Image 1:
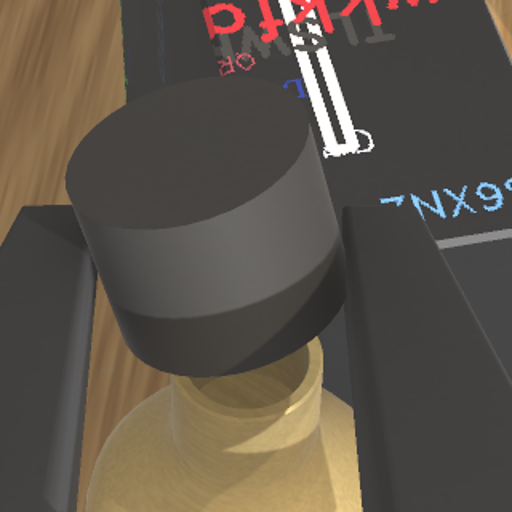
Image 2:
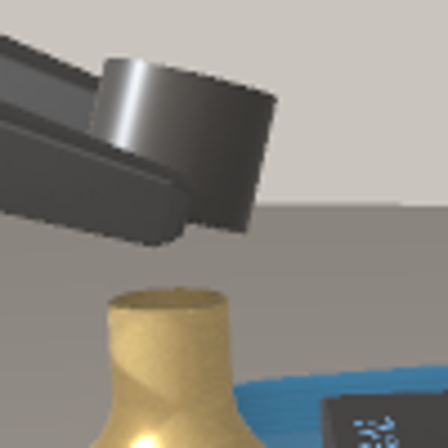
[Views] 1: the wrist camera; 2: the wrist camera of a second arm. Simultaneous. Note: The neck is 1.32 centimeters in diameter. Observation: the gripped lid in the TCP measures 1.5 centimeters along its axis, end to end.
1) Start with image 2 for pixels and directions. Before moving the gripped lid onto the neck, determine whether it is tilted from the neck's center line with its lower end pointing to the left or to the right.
Left
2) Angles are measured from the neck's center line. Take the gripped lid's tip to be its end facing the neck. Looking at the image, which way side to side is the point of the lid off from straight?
Left
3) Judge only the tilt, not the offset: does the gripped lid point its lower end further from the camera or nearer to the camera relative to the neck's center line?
Nearer
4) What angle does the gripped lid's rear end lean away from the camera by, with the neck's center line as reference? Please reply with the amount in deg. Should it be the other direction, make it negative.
12
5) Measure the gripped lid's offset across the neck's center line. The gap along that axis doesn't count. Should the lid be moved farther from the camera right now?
No
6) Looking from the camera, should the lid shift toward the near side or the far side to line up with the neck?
Near side
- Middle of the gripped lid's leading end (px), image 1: x=234, y=297
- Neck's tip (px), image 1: x=246, y=356
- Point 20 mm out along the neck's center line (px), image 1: x=249, y=206
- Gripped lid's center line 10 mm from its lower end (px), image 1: x=203, y=202
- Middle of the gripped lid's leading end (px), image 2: x=160, y=214
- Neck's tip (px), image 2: x=168, y=299
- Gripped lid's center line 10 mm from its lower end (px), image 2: x=180, y=124
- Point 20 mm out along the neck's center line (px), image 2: x=158, y=117
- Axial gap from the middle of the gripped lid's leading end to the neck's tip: 9 mm
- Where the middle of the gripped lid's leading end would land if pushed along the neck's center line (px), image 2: x=164, y=297
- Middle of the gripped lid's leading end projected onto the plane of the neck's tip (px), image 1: x=234, y=362
